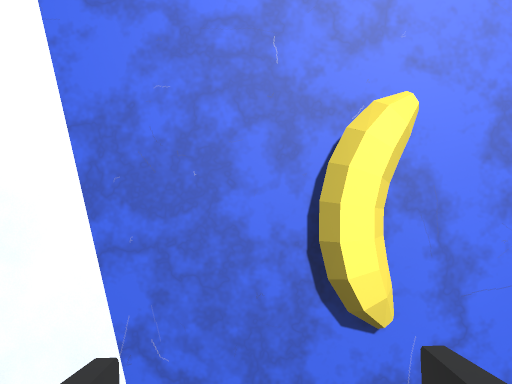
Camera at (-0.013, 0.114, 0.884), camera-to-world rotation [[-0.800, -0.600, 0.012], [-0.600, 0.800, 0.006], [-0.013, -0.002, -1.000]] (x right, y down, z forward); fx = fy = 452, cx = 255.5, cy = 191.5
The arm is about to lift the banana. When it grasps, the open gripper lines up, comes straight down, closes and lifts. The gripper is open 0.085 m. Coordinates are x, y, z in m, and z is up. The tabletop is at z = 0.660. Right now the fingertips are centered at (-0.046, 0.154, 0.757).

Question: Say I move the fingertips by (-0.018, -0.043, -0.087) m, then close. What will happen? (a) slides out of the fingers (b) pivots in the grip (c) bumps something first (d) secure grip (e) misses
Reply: d

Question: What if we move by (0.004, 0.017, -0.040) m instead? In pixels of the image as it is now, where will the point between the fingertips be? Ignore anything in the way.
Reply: (232, 360)

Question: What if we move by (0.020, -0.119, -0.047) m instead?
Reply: (411, 47)
